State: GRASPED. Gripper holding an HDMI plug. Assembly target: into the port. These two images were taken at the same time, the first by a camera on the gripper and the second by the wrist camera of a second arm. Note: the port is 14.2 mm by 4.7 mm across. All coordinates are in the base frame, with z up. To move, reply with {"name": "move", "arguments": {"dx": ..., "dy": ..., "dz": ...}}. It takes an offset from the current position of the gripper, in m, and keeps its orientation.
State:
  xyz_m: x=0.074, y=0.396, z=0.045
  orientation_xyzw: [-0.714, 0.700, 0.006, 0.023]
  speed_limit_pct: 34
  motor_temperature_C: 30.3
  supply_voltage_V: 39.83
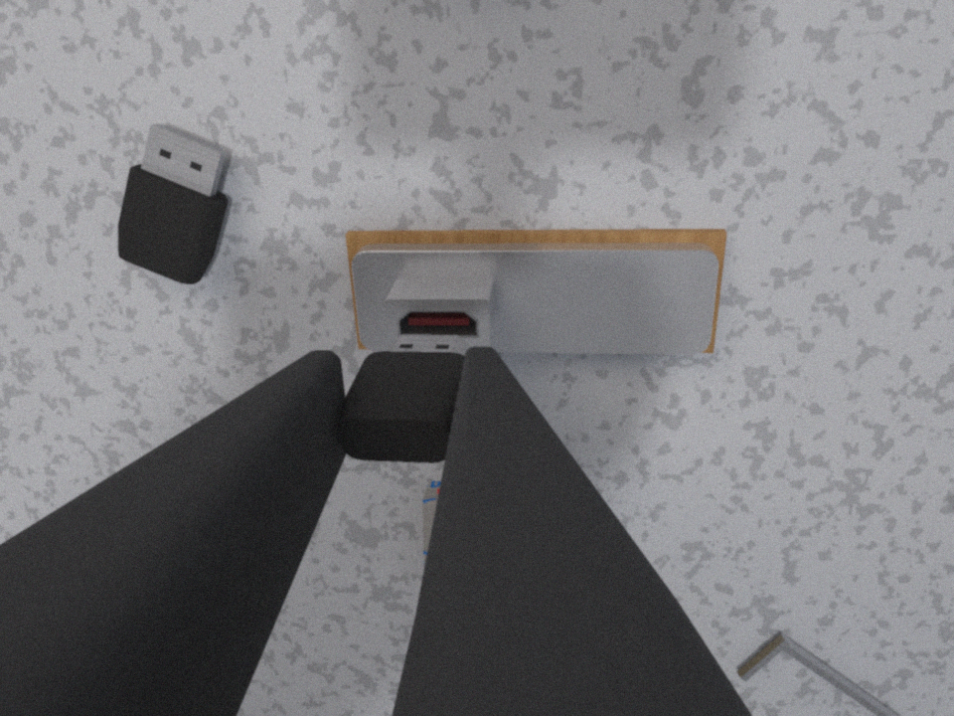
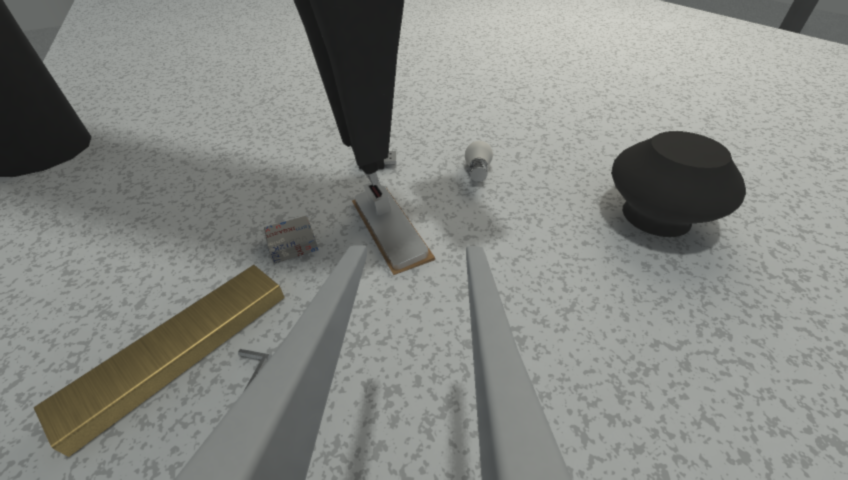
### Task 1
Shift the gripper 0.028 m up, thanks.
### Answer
{"name": "move", "arguments": {"dx": 0.000, "dy": 0.000, "dz": 0.028}}
